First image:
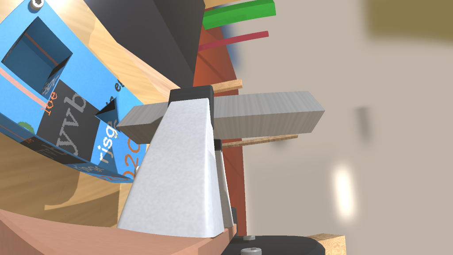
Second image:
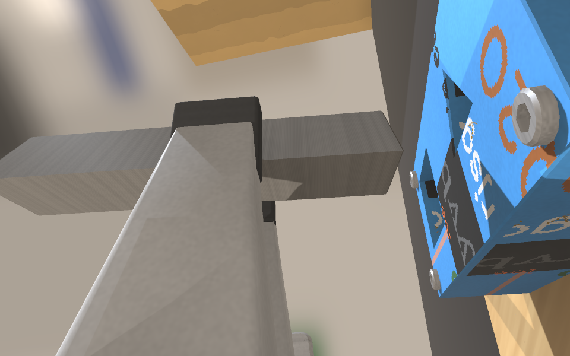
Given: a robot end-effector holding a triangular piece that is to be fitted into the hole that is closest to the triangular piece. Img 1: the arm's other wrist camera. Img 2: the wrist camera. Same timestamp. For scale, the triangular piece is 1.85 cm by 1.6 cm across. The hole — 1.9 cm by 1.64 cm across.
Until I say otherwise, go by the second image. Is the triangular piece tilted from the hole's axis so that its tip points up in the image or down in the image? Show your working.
Tip at (390, 151)
50 mm back along its center line: (154, 168)
If it were straight, that would be at (170, 182)
The difference has a component of 17.2 px up in the image
At about 4.47 px/mm, that's 17.2 / 4.47 = 3.8 mm
Its rear end leans asin(3.8 / 50) = 4° that way, so its tip points down in the image
Answer: down
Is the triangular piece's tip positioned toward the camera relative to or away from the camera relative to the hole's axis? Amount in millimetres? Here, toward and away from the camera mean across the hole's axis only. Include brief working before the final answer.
The second image: tip at (390, 151), hole at (455, 111)
The first image: tip at (128, 125), hole at (111, 115)
Let g be the gap along the axis, d the offset away from the second image's camera, and s the offset downward in the second image
s ≈ 6.4 mm
In the second image it looks 12.5 mm out along the axis: 0.97 g + 0.25 d - 0.01 s = 12.5
In the first image it looks 6.8 mm across the axis (down is positive): -0.95 d + 0.3 s = 6.8
Solving: g = 14.3 mm, d = -5.1 mm
Answer: 5.1 mm toward
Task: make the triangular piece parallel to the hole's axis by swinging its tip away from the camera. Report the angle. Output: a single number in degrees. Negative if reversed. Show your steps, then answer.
Tip at (390, 151)
50 mm back along its center line: (154, 168)
If it were straight, that would be at (170, 182)
The difference has a component of 16.0 px toward the camera
At about 2.38 px/mm, that's 16.0 / 2.38 = 6.7 mm
Its rear end leans asin(6.7 / 50) = 8° that way, so its tip points away from the camera
Answer: -8
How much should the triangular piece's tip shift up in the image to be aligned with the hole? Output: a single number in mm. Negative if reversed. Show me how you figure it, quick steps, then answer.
Tip at (390, 151), hole at (455, 111)
Gap along the axis ≈ 14.3 mm
Pushed straight in, it lands at (465, 141)
Its miss has a component of 31.5 px down in the image
Scale that way ≈ 4.92 px/mm
Offset = 31.5 / 4.92 = 6.4 mm
Answer: 6.4
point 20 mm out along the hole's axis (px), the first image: (140, 107)
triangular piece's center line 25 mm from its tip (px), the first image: (178, 121)
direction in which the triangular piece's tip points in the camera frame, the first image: [-0.99, 0.07, 0.08]
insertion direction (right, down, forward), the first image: [-0.97, 0.15, 0.21]
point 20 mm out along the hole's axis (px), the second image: (358, 126)
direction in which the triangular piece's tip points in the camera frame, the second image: [1.00, -0.07, -0.06]
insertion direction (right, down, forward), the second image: [0.97, -0.13, -0.20]
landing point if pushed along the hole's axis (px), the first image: (108, 130)
